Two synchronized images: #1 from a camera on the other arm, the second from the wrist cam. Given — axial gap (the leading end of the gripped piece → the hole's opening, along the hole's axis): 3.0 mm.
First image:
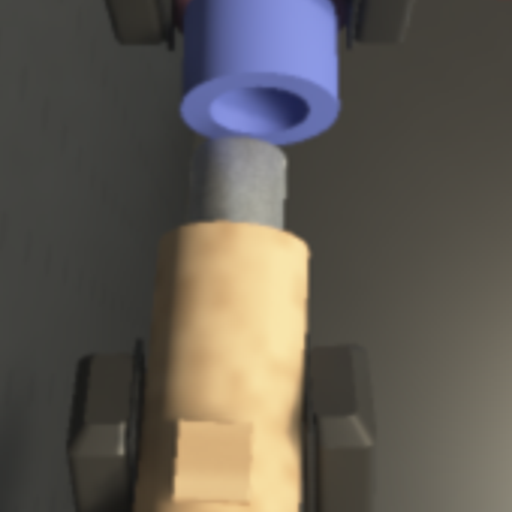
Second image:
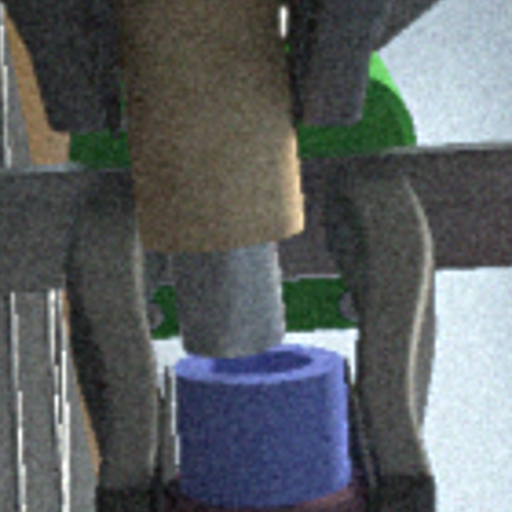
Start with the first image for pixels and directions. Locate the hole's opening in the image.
(259, 110)
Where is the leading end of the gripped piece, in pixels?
(239, 154)
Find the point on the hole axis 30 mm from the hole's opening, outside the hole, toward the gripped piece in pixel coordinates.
(260, 389)
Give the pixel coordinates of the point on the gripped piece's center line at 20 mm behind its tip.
(227, 336)
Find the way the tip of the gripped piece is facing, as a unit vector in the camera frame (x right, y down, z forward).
[0.05, -0.87, 0.48]
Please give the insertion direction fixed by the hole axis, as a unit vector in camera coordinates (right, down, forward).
[-0.01, -0.85, 0.52]
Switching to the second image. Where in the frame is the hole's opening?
(258, 362)
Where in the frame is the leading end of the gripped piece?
(233, 344)
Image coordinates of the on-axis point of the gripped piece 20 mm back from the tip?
(211, 137)
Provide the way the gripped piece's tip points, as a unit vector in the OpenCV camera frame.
[0.11, 0.99, 0.10]
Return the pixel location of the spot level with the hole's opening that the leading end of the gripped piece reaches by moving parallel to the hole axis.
(235, 374)
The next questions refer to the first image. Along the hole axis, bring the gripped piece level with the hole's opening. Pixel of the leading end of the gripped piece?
(239, 130)
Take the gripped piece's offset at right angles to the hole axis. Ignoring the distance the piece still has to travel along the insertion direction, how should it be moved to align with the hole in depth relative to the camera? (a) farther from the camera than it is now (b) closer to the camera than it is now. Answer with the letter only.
b
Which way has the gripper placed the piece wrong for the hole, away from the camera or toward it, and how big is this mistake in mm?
Away from the camera, 5 mm.
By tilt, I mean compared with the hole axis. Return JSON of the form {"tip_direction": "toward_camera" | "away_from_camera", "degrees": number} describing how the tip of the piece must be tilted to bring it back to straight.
{"tip_direction": "away_from_camera", "degrees": 3}
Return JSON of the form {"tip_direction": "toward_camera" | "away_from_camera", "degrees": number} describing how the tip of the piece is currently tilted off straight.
{"tip_direction": "toward_camera", "degrees": 3}
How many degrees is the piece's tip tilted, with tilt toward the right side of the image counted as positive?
3°
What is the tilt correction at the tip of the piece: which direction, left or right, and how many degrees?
Left, 3°
